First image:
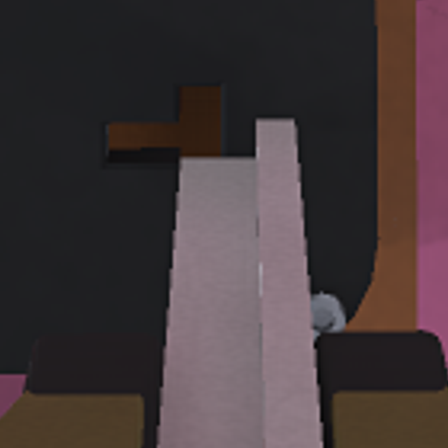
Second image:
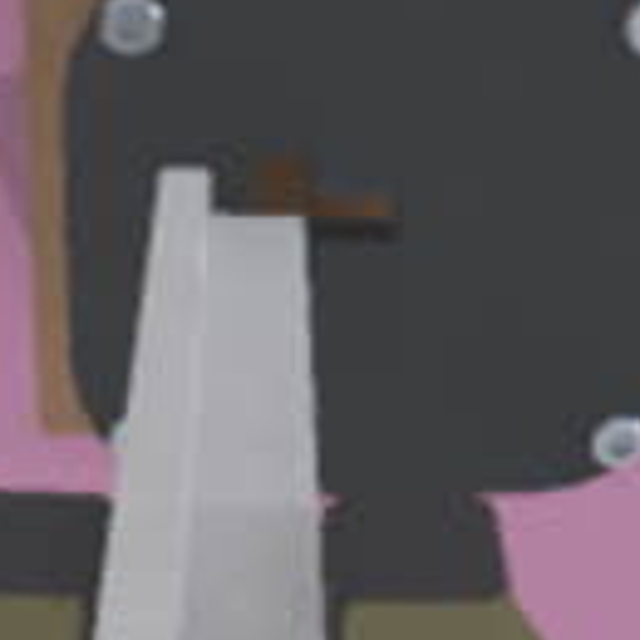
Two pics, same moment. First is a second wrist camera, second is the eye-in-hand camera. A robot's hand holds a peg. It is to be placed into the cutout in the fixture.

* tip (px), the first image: [238, 174]
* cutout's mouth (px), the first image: [163, 144]
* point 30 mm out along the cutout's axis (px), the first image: [150, 268]
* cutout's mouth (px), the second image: [324, 221]
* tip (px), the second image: [232, 233]
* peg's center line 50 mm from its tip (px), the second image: [216, 633]
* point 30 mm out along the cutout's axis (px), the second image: [337, 413]
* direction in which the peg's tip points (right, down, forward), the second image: [0.00, -0.22, 0.98]
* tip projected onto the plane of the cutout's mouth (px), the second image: [234, 206]
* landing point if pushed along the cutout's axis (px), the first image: [237, 156]
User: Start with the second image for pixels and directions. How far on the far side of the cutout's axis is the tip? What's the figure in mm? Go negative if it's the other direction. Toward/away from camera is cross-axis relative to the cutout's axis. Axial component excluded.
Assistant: -1.3
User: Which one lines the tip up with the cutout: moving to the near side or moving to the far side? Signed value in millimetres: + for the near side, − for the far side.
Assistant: -1.3
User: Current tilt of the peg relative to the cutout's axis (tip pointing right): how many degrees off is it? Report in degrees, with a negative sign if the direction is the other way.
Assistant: 0
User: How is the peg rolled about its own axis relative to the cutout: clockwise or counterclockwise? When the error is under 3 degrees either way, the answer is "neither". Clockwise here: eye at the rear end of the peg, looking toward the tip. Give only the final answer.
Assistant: neither
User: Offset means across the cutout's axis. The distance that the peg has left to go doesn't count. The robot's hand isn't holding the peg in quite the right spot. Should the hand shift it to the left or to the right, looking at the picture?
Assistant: It should shift it to the right.
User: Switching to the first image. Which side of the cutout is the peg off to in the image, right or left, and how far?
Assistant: Right, 7.1 mm
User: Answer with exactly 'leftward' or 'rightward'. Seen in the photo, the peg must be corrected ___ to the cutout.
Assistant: leftward
